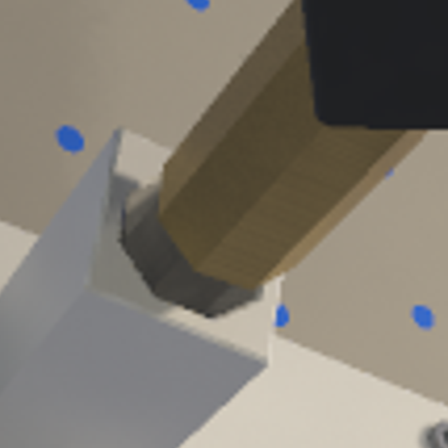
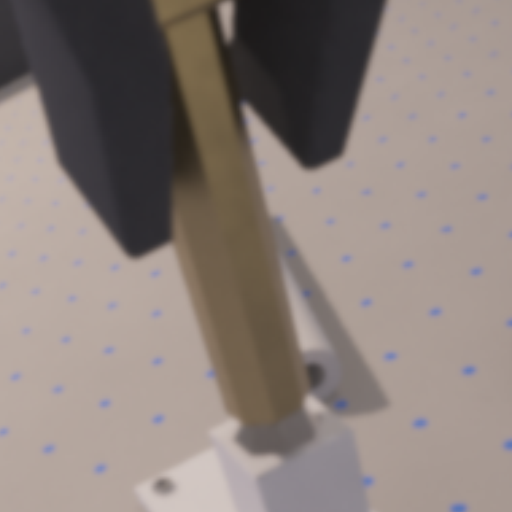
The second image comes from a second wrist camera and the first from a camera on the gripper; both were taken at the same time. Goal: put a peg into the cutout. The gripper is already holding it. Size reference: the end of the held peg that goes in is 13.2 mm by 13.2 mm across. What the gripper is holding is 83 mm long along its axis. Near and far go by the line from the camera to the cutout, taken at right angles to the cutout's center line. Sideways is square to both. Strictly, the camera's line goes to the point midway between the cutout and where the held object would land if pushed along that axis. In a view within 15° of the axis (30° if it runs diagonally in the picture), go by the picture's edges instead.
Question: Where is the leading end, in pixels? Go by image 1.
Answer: [227, 219]
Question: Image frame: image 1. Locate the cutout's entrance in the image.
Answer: [195, 243]
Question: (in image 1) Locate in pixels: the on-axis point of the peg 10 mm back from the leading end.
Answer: [279, 161]
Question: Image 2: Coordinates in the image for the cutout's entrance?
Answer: [277, 428]
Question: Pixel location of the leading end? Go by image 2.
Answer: [268, 401]
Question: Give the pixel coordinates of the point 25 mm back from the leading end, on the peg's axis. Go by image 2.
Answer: [229, 260]
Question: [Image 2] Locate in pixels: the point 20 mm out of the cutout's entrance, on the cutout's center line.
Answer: [248, 323]
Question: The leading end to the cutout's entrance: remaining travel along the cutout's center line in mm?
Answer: 5.1 mm
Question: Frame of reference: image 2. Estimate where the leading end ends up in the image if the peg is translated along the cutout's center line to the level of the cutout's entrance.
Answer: [275, 426]
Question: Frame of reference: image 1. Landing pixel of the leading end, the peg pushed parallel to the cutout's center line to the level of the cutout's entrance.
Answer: [203, 247]
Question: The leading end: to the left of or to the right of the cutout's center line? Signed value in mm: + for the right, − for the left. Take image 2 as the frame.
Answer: -0.3
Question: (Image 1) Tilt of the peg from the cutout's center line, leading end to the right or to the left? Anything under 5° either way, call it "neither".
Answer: neither
